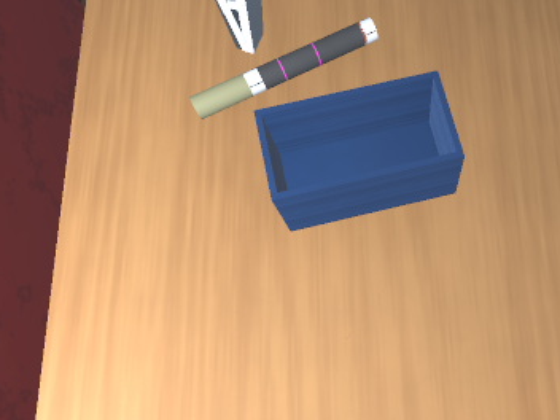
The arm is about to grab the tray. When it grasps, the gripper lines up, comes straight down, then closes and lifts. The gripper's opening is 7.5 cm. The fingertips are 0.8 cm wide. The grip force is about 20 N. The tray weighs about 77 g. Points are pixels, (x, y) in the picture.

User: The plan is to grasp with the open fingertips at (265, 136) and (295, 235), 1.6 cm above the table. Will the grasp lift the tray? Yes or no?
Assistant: Yes
